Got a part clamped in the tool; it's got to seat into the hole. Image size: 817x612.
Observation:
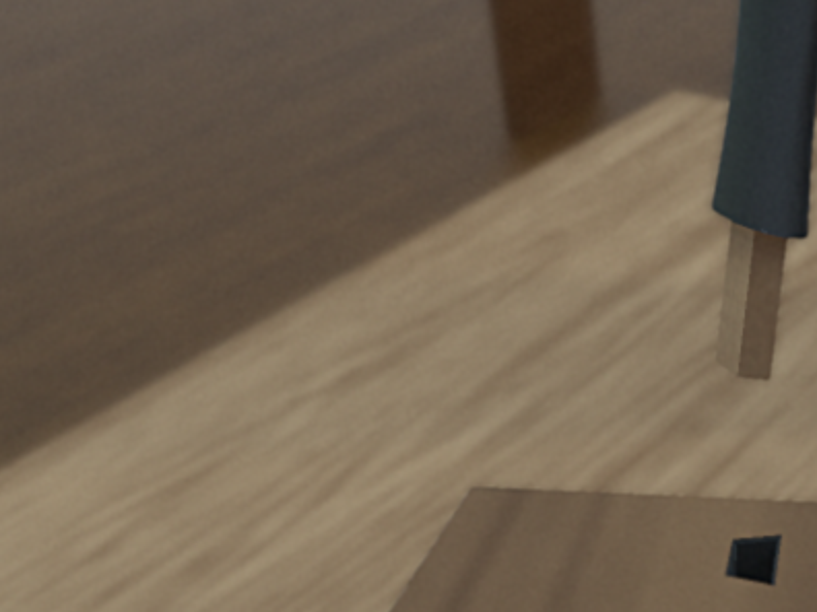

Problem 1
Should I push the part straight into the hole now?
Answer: Not yet. Swing the part's back end 6° left and 5° closer to the camera, pivoting on its leading end. Turn it 26° clockwise, as seen from its back end. Move the part 1 mm right and 17 mm closer to the camera. Then slide it straight in.
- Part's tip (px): (740, 370)
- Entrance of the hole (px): (753, 558)
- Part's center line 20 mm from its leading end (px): (772, 97)
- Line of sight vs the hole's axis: 64°
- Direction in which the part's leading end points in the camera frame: [-0.11, 0.98, 0.15]
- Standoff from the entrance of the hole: 7 mm
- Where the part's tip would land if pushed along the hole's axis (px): (739, 456)
